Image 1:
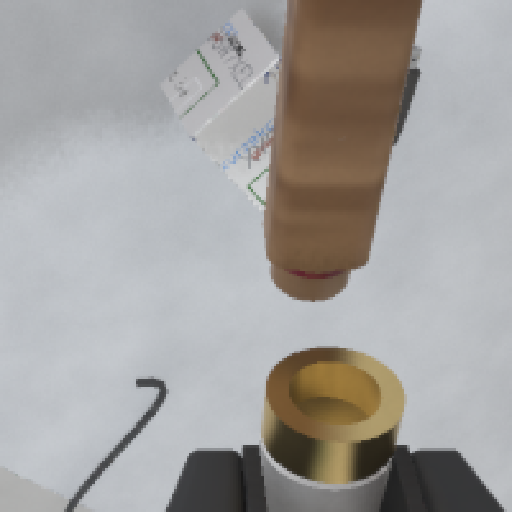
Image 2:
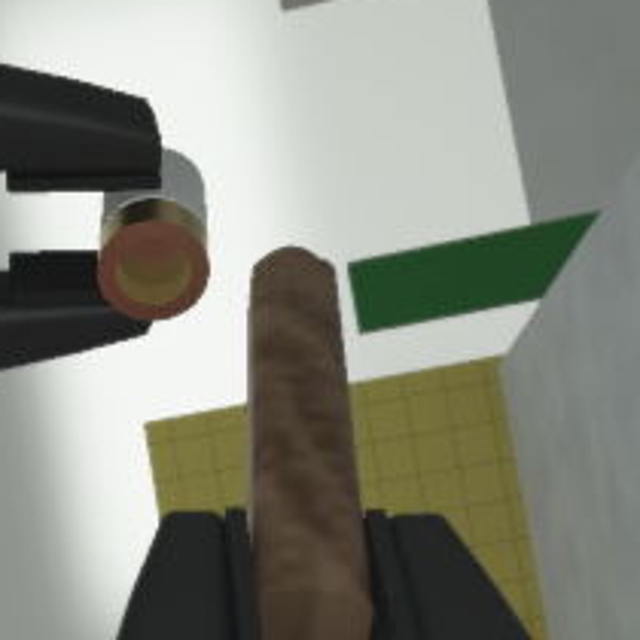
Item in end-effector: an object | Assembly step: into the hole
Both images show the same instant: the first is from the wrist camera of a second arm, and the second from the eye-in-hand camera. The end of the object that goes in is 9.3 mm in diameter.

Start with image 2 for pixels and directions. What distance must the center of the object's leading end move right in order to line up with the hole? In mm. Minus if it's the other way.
-18

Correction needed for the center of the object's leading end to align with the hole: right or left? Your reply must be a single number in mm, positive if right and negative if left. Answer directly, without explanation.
-18

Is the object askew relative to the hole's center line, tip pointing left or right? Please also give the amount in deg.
Right, 3 degrees

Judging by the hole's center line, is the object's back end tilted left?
Yes
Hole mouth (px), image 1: [335, 392]
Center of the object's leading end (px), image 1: [309, 276]
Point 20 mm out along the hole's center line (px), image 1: [362, 238]
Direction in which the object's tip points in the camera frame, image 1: [-0.01, 0.64, 0.77]
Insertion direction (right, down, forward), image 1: [0.00, 0.68, 0.73]
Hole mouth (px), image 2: [153, 272]
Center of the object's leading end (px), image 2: [289, 276]
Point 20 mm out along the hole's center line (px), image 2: [152, 353]
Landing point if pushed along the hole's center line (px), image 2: [288, 268]
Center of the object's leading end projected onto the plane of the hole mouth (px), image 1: [307, 290]

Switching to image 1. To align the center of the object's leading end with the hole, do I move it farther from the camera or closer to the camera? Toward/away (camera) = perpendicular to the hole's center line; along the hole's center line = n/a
Closer
